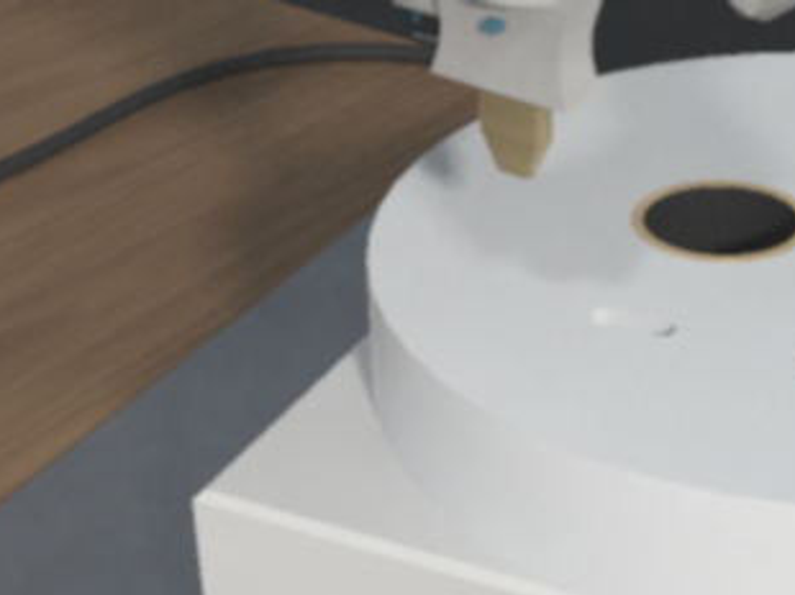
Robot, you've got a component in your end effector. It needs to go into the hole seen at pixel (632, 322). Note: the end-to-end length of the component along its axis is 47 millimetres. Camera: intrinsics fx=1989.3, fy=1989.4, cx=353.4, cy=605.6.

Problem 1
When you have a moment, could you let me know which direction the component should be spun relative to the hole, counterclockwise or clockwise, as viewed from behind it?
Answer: Counterclockwise
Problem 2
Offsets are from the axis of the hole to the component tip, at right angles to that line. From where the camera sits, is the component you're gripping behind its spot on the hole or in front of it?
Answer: Behind
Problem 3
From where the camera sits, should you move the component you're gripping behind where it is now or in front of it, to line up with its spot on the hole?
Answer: In front
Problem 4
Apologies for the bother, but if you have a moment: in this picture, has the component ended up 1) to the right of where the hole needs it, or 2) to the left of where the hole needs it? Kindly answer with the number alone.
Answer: 2
